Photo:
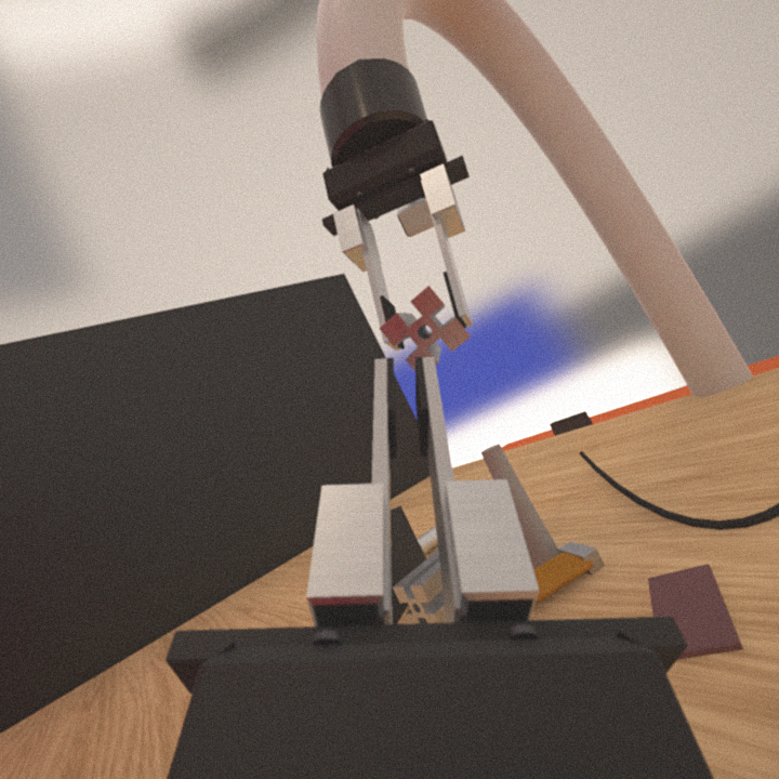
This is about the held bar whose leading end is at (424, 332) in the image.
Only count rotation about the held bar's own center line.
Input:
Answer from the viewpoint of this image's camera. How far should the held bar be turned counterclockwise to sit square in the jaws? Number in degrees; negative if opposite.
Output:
-21

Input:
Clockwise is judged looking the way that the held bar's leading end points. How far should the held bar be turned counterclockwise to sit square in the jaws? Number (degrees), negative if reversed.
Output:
21

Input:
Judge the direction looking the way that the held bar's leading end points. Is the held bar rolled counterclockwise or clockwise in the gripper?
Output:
clockwise
